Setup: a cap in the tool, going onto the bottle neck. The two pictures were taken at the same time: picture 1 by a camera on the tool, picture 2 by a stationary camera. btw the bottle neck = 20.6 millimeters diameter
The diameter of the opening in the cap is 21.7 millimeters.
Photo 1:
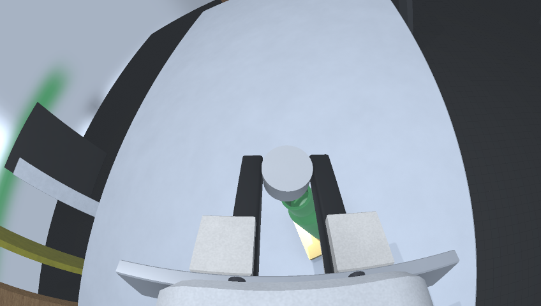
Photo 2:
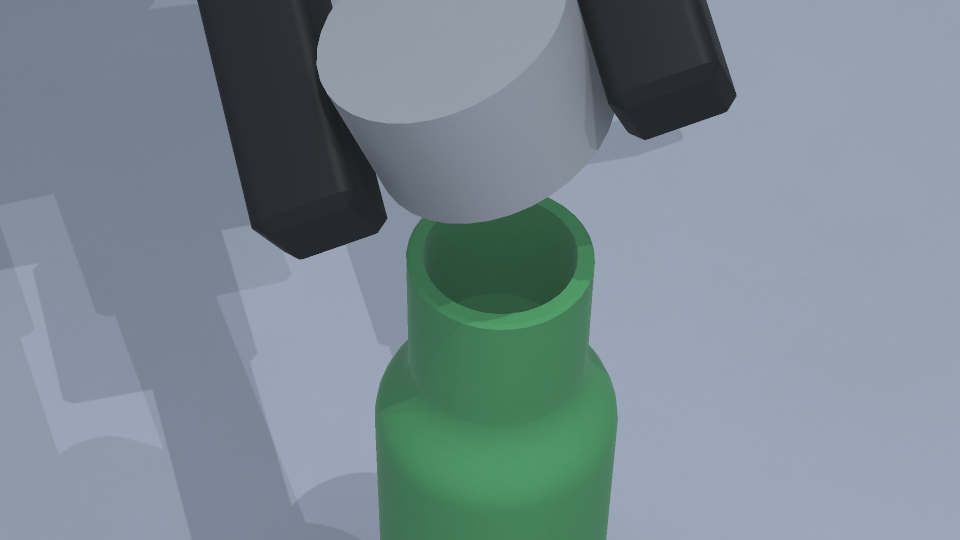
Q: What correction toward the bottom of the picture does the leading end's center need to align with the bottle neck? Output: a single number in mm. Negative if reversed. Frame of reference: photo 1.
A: +1

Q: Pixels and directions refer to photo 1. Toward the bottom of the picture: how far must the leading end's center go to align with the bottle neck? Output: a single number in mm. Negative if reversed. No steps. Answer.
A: +1

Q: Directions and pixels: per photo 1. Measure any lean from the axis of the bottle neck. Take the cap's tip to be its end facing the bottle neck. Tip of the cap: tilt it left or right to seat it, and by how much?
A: Right by 21°

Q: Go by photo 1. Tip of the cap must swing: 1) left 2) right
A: 2
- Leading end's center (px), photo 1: (286, 179)
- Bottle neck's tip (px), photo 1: (295, 194)
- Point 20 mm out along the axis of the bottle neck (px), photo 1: (285, 182)
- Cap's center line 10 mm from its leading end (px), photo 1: (286, 172)
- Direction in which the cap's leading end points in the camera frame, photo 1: [0.01, 0.50, 0.87]
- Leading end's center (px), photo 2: (495, 124)
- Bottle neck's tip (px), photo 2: (500, 254)
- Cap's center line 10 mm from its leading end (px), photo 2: (460, 58)
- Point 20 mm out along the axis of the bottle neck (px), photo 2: (503, 125)
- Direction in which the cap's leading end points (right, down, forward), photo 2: [0.35, 0.59, 0.72]
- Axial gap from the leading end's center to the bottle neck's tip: 21 mm
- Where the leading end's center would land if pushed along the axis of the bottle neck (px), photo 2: (492, 261)
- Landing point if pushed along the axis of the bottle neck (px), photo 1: (296, 192)

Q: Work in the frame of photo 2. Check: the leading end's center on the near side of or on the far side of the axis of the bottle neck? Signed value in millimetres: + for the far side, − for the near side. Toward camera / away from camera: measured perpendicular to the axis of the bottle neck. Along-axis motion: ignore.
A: -1
